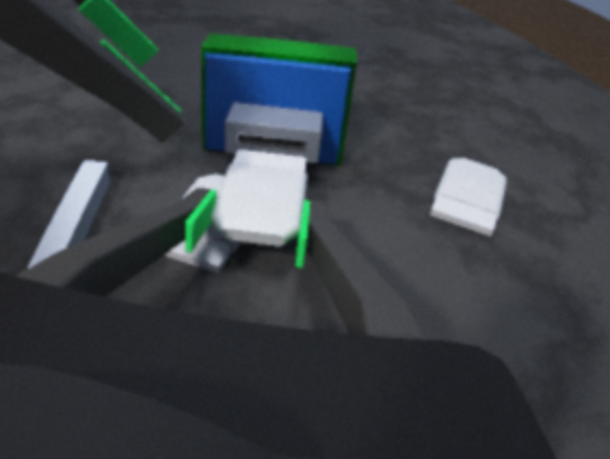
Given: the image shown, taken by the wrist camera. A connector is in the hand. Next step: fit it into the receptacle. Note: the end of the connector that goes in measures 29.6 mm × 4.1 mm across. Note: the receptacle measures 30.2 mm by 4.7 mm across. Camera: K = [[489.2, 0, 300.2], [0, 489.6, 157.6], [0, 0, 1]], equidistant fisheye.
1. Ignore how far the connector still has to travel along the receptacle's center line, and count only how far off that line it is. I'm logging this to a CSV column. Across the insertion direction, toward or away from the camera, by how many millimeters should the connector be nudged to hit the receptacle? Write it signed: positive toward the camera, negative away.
2.1
